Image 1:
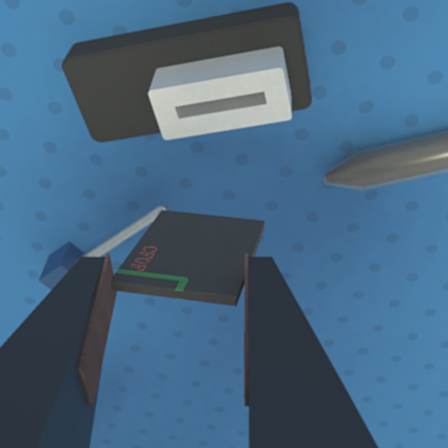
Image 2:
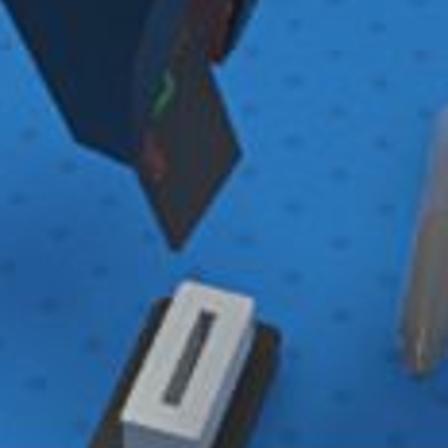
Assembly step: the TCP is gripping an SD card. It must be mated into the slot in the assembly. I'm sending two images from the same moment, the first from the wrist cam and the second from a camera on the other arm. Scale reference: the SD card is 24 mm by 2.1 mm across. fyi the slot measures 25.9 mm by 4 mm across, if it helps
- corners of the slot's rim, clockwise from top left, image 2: (200, 308), (218, 313), (178, 407), (159, 402)

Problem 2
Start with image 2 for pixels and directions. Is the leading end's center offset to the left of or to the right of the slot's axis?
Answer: right

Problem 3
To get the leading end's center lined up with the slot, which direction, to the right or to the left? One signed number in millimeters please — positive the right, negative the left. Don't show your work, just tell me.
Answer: -3

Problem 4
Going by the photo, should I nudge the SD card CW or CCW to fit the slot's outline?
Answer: Nudge it 12° CCW.
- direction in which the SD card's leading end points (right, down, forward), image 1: [0.18, -0.42, 0.89]
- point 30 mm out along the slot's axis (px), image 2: (189, 262)
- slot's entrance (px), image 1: (220, 105)
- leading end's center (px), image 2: (207, 203)
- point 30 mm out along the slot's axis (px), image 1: (212, 165)
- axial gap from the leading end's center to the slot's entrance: 47 mm
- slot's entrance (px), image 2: (189, 357)

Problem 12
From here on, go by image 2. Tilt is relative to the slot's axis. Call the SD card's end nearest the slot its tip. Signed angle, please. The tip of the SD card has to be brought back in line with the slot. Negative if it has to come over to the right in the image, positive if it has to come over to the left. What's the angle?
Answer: 16°

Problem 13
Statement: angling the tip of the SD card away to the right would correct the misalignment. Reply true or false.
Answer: false
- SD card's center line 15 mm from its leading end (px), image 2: (184, 146)
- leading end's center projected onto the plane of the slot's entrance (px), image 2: (206, 359)

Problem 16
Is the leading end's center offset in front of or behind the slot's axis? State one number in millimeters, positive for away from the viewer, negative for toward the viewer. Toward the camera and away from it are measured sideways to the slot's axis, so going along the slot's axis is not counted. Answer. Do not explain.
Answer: -1

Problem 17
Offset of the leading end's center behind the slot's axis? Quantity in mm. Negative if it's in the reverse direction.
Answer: -1
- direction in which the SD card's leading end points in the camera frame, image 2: [0.30, 0.57, 0.77]
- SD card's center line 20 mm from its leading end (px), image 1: (189, 261)
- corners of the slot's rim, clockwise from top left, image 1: (174, 106), (264, 91), (267, 104), (178, 118)
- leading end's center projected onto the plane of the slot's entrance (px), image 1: (225, 115)
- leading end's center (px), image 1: (212, 218)

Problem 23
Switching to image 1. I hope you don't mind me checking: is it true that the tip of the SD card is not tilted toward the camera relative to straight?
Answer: Yes

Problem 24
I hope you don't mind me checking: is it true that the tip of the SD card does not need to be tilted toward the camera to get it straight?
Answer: No
